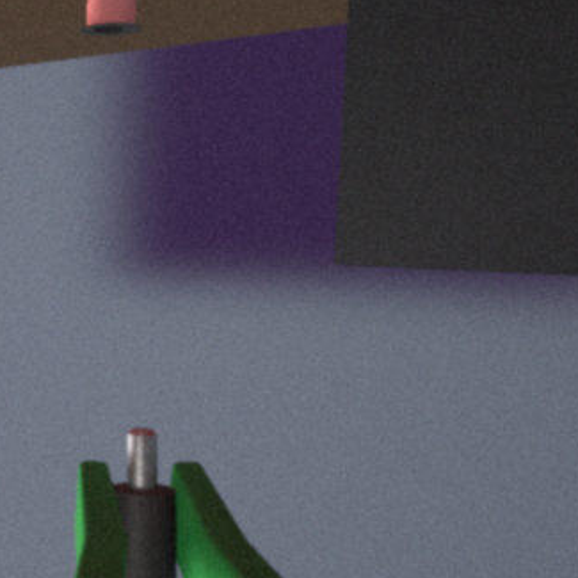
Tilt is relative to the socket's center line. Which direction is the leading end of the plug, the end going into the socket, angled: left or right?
left

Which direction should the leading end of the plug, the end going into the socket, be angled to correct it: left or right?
right

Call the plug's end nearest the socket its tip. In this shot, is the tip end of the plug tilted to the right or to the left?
It's tilted to the left.

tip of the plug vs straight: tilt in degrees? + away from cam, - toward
+8°

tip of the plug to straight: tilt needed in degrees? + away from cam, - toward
-8°

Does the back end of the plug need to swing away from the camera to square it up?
Yes

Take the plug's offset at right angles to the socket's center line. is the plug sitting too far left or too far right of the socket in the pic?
too far right

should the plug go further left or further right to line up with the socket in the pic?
further left

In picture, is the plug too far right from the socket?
Yes
